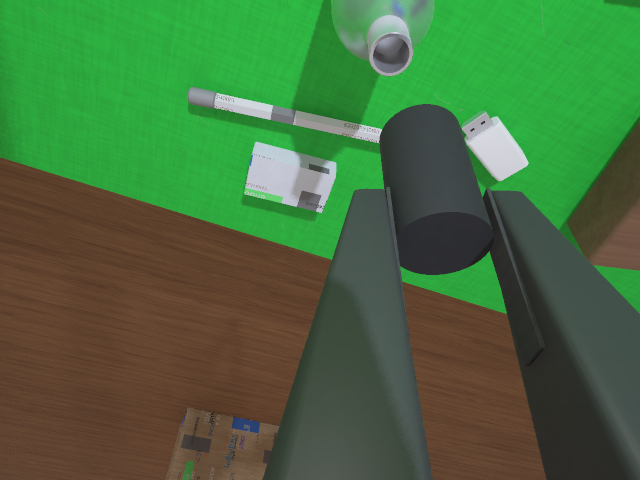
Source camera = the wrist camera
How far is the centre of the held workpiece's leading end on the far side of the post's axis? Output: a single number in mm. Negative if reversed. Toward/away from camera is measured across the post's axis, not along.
4

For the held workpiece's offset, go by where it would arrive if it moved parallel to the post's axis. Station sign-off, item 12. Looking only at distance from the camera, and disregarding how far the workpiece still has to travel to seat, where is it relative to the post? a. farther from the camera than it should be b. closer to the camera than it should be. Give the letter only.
a

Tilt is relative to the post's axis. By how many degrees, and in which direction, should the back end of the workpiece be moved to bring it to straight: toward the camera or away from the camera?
6.2°, toward the camera

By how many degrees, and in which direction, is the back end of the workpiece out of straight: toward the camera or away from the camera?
6.2°, away from the camera

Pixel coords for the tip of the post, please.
(391, 55)

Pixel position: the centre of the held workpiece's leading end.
(419, 138)

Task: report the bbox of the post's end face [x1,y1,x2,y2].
[369, 32, 413, 76]

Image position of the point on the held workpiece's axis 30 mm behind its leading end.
(440, 241)

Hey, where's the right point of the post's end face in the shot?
(413, 48)

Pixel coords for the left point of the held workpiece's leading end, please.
(380, 147)

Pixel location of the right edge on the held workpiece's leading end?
(460, 128)

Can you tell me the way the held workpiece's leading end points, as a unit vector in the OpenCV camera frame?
[0.02, -0.77, 0.64]

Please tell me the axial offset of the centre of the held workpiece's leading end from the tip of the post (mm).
38 mm

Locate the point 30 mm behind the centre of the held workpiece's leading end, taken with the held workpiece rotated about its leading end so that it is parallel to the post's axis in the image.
(439, 229)

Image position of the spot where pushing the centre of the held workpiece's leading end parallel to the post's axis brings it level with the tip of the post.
(403, 67)
